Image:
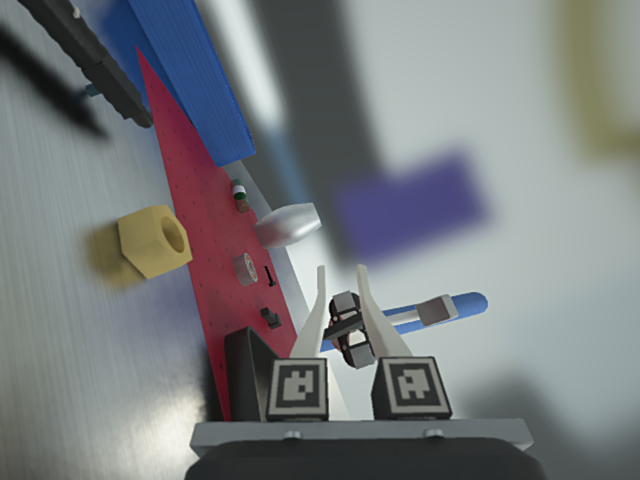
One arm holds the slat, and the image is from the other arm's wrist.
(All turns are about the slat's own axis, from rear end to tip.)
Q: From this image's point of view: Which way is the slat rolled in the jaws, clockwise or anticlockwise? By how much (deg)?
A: 7° anticlockwise
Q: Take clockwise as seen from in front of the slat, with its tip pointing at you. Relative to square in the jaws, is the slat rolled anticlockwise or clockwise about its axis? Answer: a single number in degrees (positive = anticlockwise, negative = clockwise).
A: 7
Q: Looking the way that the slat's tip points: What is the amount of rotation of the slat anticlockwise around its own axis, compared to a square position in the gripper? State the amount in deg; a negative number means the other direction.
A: -7
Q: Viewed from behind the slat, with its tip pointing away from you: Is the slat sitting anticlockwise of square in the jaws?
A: no
